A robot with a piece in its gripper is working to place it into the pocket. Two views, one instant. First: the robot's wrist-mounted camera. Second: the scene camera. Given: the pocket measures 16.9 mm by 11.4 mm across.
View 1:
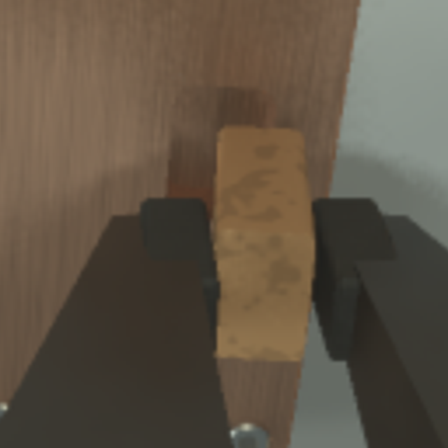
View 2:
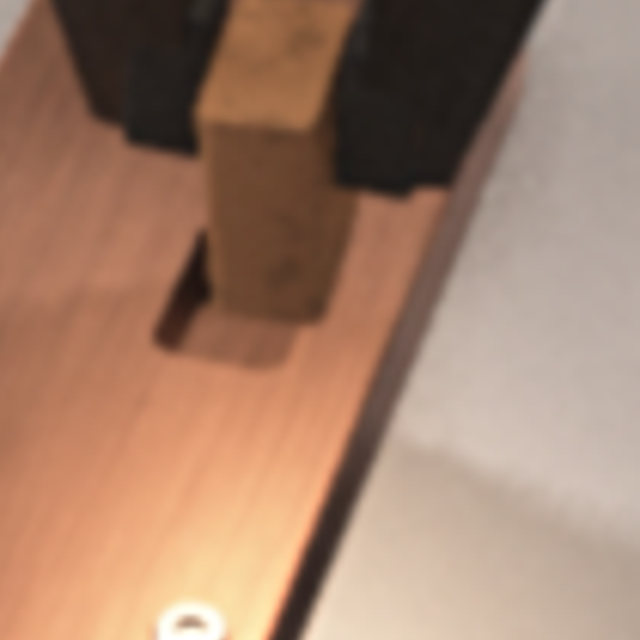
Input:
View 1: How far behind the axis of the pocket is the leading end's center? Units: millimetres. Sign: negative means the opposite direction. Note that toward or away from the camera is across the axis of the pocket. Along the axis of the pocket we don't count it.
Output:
+2

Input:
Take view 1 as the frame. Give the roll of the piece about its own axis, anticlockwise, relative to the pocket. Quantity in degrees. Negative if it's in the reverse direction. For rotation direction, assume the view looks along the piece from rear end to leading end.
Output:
+3.2

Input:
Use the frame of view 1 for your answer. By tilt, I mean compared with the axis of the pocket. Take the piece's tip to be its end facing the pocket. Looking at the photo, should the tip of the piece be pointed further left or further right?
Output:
It should be pointed further left.

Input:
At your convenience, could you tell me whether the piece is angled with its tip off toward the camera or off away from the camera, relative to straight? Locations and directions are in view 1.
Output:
Toward

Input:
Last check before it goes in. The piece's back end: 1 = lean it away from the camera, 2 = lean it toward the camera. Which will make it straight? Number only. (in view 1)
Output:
2

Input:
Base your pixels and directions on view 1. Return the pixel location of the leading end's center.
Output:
[257, 186]

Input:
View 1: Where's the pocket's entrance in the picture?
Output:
[219, 155]

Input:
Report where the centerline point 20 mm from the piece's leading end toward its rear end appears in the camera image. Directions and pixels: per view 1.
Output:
[260, 295]

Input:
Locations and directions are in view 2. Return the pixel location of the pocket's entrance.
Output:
[241, 295]

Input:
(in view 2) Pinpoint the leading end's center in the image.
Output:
[287, 257]

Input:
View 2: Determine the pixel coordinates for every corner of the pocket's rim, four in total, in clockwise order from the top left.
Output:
[204, 217], [338, 243], [280, 376], [143, 348]

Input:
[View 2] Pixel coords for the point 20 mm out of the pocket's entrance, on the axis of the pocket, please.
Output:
[246, 97]

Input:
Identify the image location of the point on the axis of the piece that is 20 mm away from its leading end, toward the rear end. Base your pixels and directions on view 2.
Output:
[274, 64]

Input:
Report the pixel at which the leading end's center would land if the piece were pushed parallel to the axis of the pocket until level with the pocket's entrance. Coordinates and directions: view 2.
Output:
[285, 311]

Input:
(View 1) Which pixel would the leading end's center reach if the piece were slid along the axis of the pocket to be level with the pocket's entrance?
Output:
[253, 164]

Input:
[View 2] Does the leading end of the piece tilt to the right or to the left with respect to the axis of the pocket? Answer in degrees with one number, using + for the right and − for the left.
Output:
+4.1

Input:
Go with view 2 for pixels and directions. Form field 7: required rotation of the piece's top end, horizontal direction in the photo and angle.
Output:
Right, 4.1°
